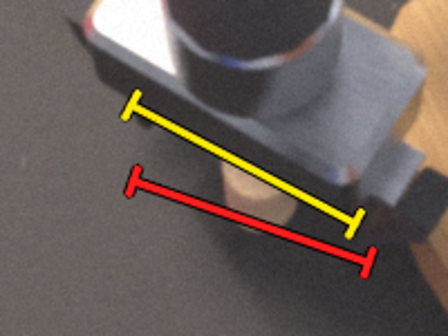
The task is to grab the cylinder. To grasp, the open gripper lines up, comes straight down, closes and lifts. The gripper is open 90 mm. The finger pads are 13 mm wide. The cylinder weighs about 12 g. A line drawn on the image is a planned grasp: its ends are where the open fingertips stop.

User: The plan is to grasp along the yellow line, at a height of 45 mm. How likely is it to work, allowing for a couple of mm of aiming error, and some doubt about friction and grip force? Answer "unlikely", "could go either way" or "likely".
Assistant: unlikely
